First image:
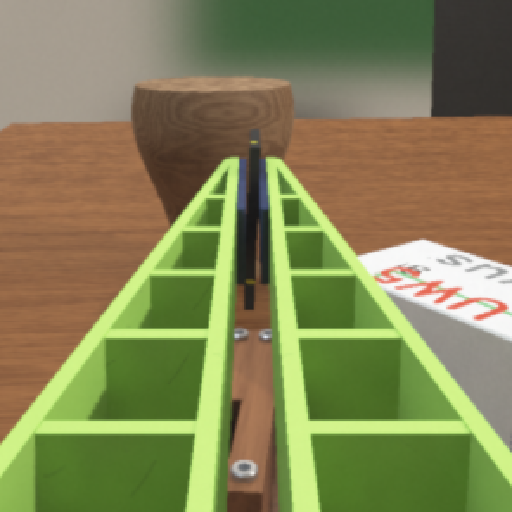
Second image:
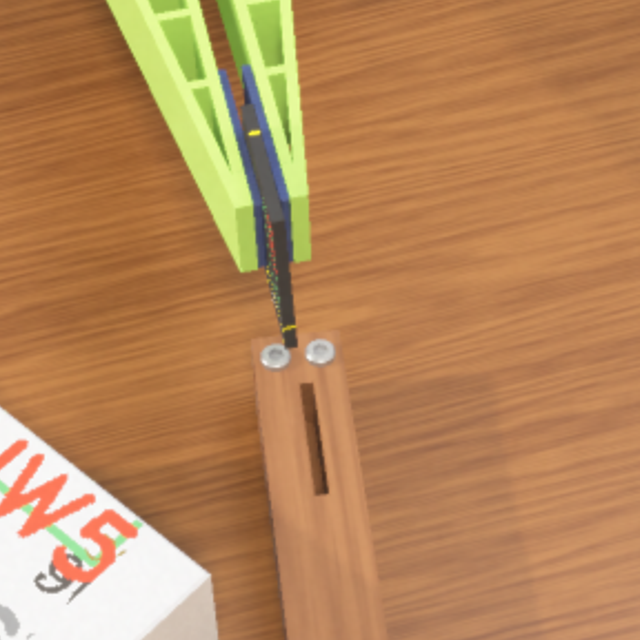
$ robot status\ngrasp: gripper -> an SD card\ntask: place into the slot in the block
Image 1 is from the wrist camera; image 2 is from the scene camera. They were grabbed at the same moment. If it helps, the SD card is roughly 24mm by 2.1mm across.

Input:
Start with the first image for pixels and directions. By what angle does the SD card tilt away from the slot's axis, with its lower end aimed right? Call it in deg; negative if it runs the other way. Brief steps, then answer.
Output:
Lower end at x=249, y=289
30 mm back along its center line: x=254, y=147
If it were straight, that would be at x=248, y=147
The difference has a component of 6.4 px right
At about 4.96 px/mm, that's 6.4 / 4.96 = 1.3 mm
Its rear end leans asin(1.3 / 30) = 2° that way, so its lower end points left
=> -2
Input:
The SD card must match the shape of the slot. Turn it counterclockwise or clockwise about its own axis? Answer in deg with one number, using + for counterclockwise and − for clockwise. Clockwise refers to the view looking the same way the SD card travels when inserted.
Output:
-5
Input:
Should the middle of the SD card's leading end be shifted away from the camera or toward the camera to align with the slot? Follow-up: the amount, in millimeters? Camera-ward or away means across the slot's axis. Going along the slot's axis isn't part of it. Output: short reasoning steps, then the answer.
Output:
The first image: lower end at x=249, y=289, slot at x=230, y=426
The second image: lower end at x=276, y=291, slot at x=314, y=436
Let g be the gap along the axis, d the offset away from the first image's camera, and s the offset to the right in the first image
s ≈ 4.2 mm
In the first image it looks 26.4 mm out along the axis: 0.87 g + 0.5 d - 0.01 s = 26.4
In the second image it looks 24.0 mm out along the axis: 0.57 g - 0.8 d - 0.17 s = 24.0
Solving: g = 34.2 mm, d = -6.6 mm
=> Away, 6.6 mm
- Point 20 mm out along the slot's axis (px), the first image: x=229, y=341
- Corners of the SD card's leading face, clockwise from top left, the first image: x=244, y=271, x=254, y=271, x=254, y=311, x=243, y=310
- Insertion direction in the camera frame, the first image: [0.00, 0.99, 0.15]
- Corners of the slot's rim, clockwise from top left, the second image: x=299, y=382, x=313, y=381, x=329, y=493, x=315, y=494
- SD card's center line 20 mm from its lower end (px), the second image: x=267, y=212
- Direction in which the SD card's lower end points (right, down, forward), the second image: [0.13, 0.54, 0.83]
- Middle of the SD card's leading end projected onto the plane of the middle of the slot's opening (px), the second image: x=283, y=412
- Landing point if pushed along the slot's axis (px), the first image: x=249, y=441
